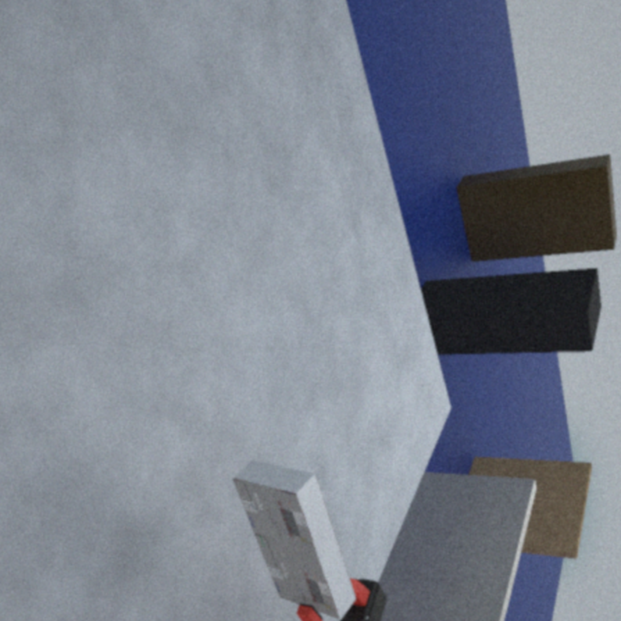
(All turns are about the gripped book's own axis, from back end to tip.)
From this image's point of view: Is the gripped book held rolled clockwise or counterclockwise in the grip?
Clockwise
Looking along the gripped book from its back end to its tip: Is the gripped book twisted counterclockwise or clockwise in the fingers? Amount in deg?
Counterclockwise, 9.4°
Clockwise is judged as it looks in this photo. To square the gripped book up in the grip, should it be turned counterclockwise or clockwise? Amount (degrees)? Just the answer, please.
Counterclockwise, 9.4°
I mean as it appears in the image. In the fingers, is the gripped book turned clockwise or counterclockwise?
Clockwise
